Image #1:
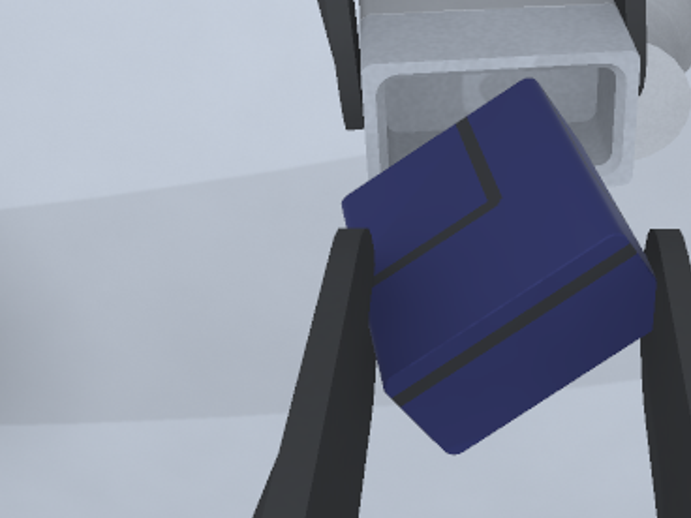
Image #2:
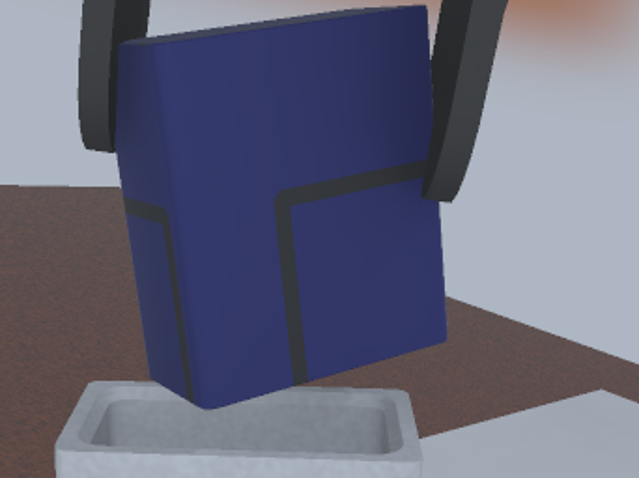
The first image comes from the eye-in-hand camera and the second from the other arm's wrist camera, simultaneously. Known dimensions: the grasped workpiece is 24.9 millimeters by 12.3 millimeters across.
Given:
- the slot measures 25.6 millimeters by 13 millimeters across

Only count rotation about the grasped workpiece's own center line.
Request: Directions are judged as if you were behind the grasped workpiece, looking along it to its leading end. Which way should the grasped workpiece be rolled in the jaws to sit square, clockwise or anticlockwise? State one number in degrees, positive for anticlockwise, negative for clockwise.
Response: -31.1
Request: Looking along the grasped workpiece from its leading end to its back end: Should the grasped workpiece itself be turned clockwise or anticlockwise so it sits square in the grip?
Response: anticlockwise
